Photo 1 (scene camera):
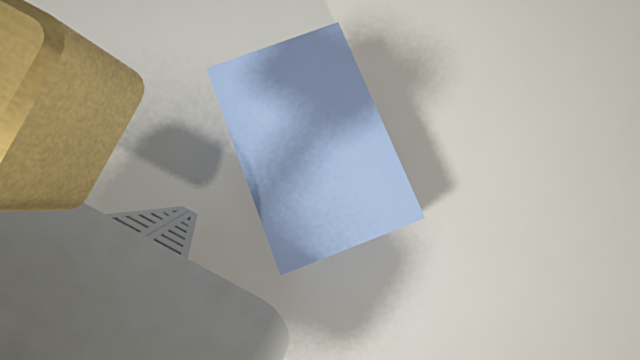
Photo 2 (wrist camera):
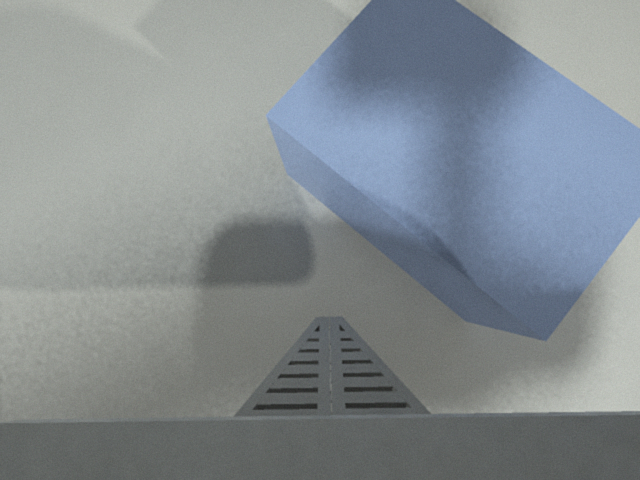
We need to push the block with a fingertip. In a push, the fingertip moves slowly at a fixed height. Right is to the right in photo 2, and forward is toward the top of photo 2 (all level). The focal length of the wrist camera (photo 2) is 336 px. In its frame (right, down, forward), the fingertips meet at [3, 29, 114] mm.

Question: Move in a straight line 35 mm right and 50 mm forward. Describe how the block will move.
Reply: It slides along with almost no turn.

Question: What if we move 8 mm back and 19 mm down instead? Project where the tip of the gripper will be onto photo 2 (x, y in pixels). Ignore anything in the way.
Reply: [329, 342]

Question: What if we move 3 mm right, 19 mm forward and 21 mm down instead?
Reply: [336, 273]

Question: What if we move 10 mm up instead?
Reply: [329, 329]

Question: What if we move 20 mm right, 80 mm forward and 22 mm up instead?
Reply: [394, 65]
